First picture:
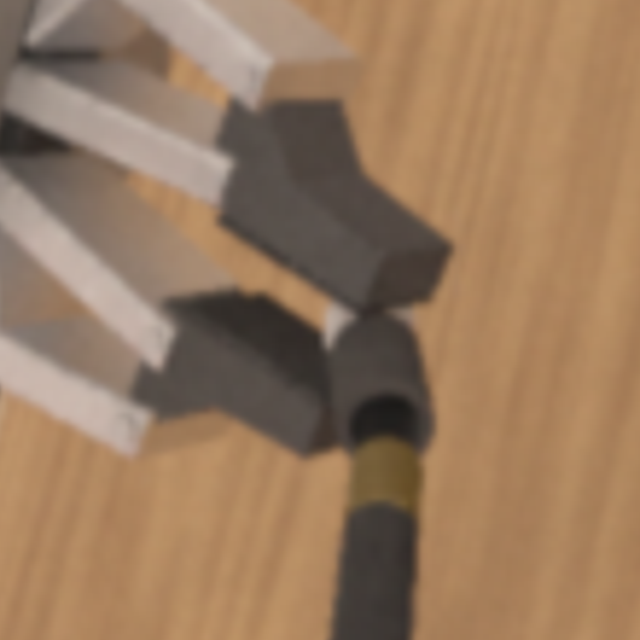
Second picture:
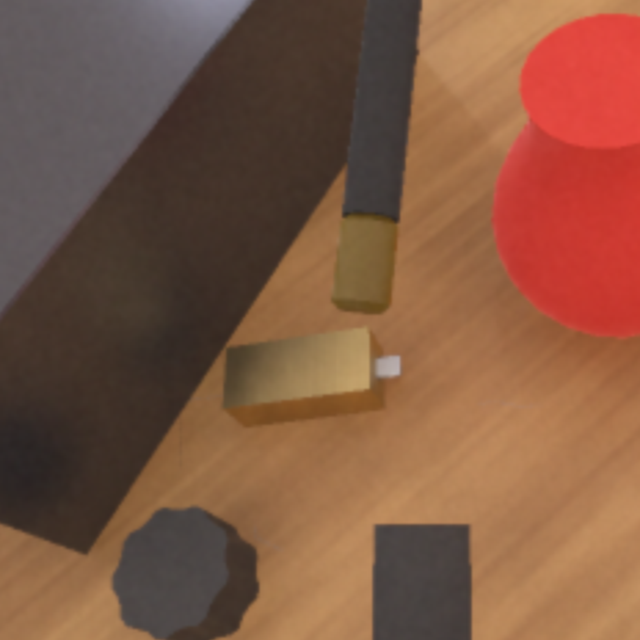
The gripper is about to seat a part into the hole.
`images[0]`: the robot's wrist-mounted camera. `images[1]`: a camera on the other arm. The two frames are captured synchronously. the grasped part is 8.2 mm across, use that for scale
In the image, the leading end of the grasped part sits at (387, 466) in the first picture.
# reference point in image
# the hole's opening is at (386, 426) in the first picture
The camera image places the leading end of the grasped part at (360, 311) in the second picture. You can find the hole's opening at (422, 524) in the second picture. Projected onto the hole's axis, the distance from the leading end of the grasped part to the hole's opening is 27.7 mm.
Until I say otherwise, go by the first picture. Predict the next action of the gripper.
Swing the part's tail end 8° to the right and 2° nearer to the camera, pivoting on its leading end. Move the part 0.6 mm to the right and 10.0 mm further from the camera. Then push it straight in.
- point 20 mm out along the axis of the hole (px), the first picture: (399, 506)
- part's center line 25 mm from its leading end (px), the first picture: (374, 602)
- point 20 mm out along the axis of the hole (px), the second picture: (422, 373)
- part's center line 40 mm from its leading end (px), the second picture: (390, 41)
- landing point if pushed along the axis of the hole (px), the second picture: (355, 525)
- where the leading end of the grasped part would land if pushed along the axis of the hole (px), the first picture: (370, 357)
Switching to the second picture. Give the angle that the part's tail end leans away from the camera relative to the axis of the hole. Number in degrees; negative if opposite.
-6
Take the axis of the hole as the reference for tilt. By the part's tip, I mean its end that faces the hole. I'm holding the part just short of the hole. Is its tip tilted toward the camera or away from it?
Away from the camera.
